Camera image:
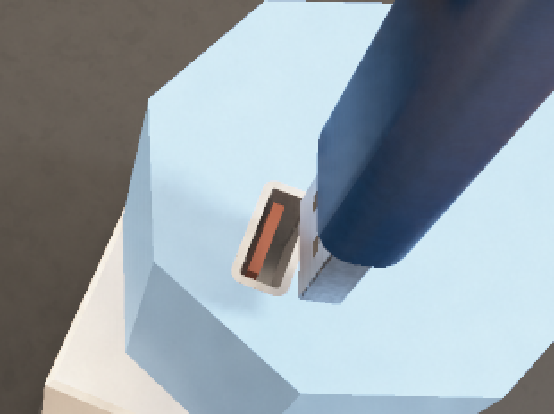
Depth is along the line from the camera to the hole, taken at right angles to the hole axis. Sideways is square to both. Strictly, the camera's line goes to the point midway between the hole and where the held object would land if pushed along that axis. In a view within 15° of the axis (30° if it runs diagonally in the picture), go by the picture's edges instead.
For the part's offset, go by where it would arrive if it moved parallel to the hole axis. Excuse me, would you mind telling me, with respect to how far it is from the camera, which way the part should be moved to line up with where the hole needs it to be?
Farther from the camera
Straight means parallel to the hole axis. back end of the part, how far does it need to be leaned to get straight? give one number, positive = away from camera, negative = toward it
-2°
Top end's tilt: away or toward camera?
away
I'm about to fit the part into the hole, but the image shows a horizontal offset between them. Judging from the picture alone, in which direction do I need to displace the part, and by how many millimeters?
Left, 5 mm.
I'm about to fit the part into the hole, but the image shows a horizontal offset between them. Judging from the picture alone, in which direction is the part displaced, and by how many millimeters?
Right, 5 mm.
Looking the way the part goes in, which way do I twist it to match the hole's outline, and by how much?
Clockwise, 16°
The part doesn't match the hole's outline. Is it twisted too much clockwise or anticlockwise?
anticlockwise
